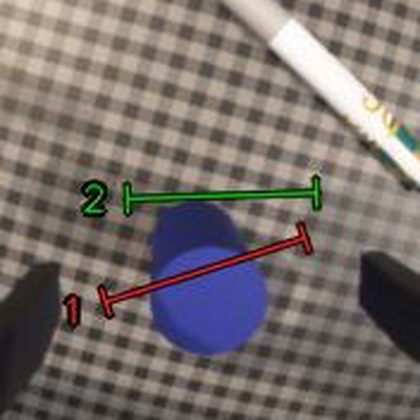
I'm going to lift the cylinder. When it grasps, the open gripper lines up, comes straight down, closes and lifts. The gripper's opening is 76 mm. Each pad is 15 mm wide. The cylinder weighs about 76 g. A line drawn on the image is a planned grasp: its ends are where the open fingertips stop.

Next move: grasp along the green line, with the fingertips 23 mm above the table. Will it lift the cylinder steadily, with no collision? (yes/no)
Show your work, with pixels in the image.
Open fingertips: (127, 198) and (316, 192)
Way in: clear.
The fingers overlap it by 52 mm from their tips.
They only catch its edge, so the first finger pushes it aside.
Answer: no
